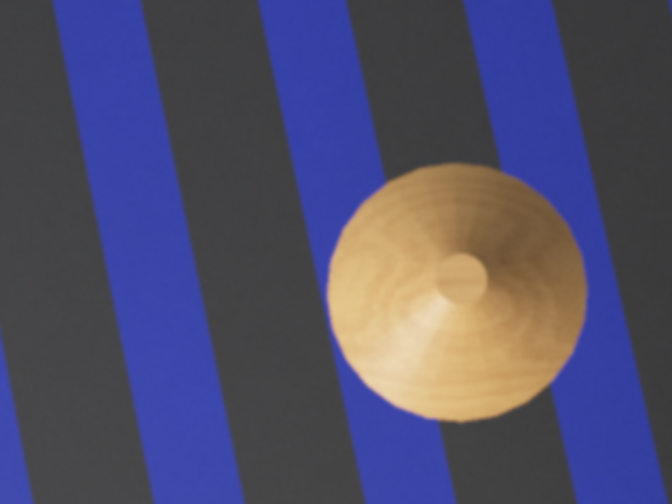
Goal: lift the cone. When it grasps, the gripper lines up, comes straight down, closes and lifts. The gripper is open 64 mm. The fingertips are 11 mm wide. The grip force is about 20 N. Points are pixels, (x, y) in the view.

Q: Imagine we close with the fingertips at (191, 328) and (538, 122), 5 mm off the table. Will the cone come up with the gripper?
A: No
